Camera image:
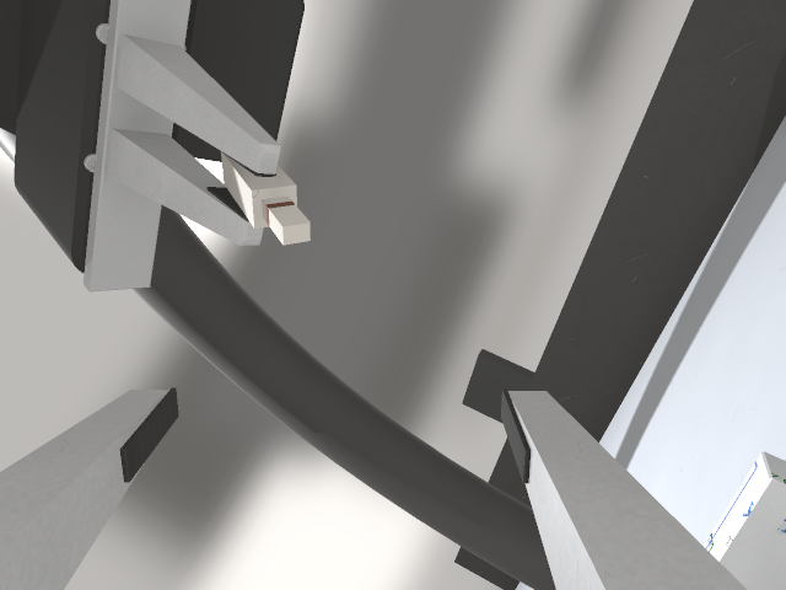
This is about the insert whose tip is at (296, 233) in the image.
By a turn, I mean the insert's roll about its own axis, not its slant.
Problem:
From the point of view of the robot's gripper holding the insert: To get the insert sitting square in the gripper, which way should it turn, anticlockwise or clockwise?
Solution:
Anticlockwise
